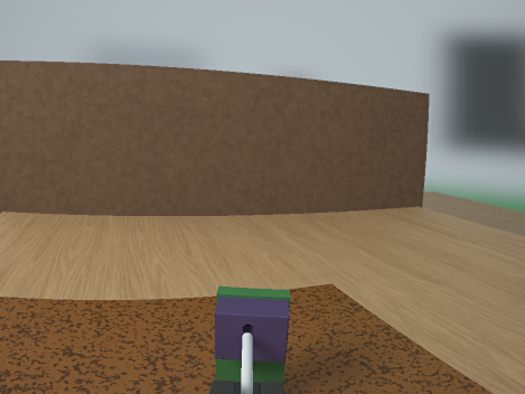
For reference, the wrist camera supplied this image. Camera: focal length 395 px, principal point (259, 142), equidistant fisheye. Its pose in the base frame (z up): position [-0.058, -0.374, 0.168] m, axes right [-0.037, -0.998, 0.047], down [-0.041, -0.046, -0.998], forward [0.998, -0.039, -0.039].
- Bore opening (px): (247, 328)
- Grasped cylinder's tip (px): (247, 336)
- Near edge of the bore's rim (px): (248, 324)
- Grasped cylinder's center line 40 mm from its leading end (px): (246, 384)
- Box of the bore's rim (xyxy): [242, 324, 253, 333]
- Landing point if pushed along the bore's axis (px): (247, 333)
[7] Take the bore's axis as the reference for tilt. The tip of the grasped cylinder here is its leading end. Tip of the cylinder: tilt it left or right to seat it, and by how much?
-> Right by 2.3°
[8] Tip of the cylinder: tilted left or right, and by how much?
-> Left by 2.3°
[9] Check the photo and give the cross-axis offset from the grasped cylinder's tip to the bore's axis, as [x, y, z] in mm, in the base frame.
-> [0.0, 0.0, 2.8]
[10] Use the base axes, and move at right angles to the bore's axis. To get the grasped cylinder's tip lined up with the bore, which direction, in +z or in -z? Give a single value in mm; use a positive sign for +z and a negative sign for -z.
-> 2.8
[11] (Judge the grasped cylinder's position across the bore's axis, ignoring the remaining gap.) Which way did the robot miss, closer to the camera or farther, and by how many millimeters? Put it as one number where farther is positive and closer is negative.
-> +2.8 mm
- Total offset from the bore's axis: 2.8 mm
